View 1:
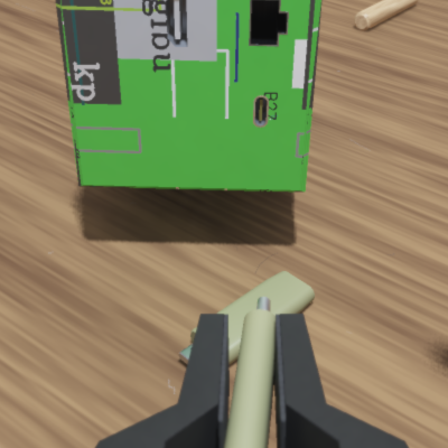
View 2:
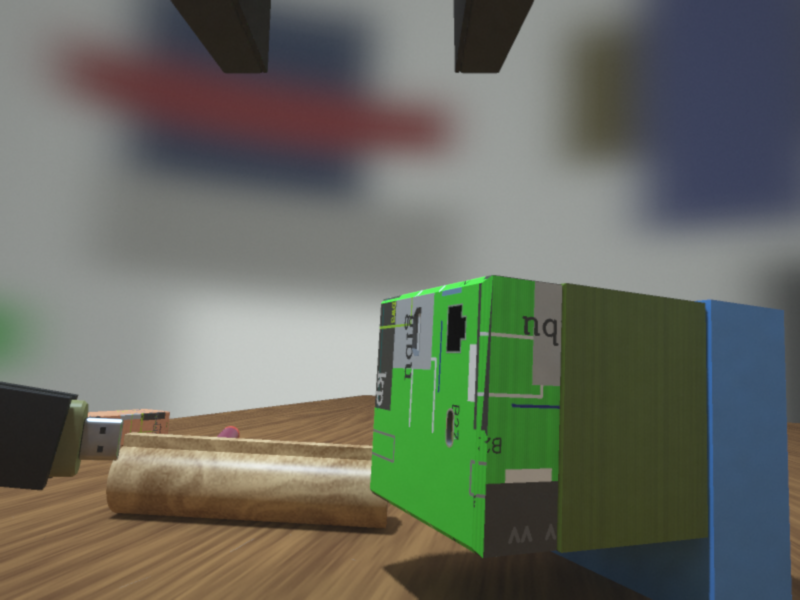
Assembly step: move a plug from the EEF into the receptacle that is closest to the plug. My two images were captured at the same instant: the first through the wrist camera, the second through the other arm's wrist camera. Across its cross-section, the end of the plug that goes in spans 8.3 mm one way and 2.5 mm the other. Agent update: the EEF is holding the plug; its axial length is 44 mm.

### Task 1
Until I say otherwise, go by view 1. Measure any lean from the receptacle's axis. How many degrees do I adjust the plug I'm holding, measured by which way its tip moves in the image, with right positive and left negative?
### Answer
-5°
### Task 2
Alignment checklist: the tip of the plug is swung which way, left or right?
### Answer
right
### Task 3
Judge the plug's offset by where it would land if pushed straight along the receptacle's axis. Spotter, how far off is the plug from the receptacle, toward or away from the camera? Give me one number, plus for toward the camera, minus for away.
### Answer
-3.0 mm
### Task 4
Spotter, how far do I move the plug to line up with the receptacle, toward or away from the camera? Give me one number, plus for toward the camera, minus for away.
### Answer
+3.0 mm
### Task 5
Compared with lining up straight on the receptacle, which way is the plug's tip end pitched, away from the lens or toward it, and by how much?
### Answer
Away from the lens, 2°
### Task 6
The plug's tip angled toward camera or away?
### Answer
away
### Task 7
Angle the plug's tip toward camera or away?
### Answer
toward
